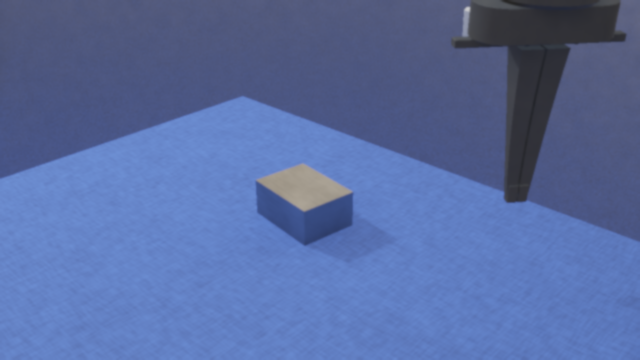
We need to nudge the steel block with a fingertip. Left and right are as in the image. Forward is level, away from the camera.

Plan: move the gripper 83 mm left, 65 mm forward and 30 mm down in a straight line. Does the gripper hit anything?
No
